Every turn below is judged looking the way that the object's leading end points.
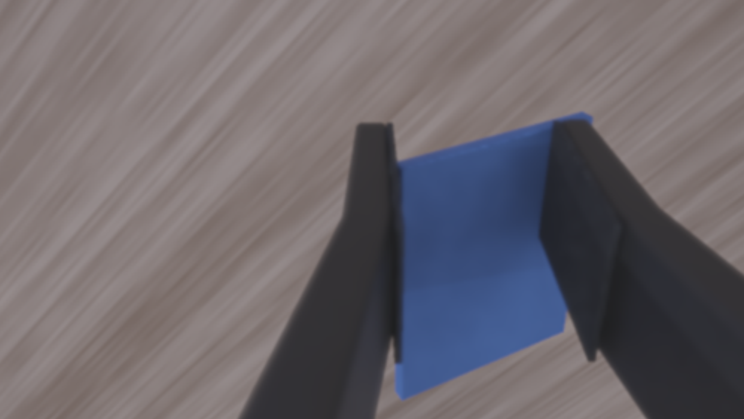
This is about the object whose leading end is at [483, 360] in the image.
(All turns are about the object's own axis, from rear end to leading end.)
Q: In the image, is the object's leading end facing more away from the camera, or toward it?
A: away
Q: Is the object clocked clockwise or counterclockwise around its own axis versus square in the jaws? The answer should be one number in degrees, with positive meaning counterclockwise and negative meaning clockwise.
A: 27
